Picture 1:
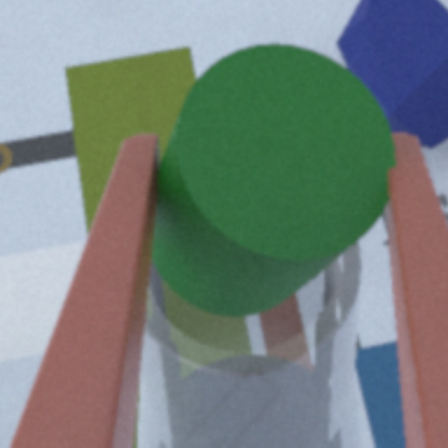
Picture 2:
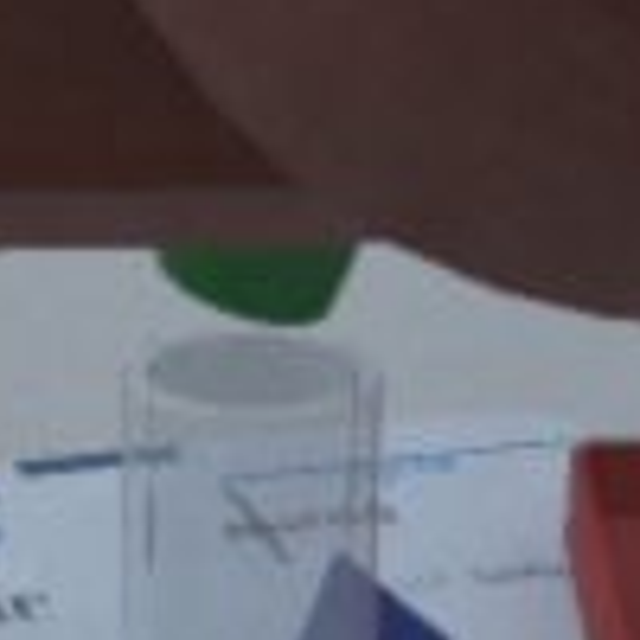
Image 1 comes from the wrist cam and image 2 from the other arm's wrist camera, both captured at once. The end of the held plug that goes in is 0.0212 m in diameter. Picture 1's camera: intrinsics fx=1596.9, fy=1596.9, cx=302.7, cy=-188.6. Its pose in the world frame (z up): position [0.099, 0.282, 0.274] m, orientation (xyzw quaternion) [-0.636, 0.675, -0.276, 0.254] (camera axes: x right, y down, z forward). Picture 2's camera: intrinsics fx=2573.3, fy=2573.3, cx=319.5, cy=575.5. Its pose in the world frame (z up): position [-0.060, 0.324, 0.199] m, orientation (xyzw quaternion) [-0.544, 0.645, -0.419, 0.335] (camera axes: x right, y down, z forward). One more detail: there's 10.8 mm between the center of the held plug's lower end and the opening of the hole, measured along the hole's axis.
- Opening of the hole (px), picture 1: (243, 261)
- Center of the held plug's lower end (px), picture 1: (230, 229)
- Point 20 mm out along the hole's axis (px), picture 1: (239, 168)
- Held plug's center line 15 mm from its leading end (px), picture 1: (265, 180)
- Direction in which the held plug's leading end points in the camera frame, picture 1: [-0.27, 0.55, 0.79]
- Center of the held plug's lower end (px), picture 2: (244, 277)
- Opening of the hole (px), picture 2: (252, 368)
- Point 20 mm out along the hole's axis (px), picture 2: (254, 184)
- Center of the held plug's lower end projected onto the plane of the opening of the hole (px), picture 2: (243, 375)
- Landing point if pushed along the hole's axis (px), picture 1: (232, 277)

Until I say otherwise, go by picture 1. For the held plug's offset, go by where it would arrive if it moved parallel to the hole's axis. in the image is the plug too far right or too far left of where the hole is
too far left

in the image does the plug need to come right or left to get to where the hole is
right

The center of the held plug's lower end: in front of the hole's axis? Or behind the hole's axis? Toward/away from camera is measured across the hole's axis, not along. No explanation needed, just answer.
In front

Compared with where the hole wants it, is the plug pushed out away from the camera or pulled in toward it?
Pulled in

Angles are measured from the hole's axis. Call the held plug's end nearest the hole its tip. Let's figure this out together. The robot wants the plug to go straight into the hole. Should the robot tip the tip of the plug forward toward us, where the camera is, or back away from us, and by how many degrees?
Forward toward us, 10.4 degrees.

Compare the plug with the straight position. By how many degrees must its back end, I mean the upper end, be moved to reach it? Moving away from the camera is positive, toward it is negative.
+10.4°

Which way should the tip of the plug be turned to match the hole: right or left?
Right

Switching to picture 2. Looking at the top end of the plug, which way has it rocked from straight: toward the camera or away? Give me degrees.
Toward the camera, 7.7°

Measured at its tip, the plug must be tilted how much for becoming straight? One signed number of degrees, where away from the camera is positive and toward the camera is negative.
-7.7°
